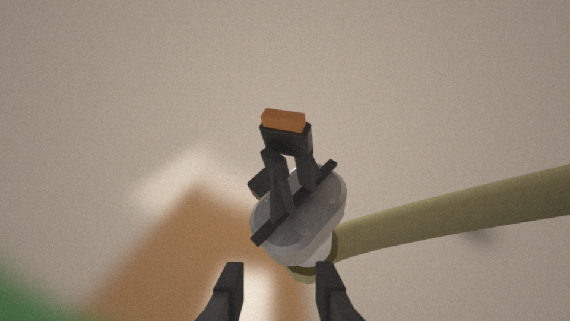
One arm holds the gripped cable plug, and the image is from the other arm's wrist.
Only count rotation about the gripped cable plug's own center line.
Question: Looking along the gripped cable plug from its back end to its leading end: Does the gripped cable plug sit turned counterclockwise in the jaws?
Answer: No
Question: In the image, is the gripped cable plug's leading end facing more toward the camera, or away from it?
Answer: Toward
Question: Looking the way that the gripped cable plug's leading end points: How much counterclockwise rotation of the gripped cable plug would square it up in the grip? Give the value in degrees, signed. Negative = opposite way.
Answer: 22.7
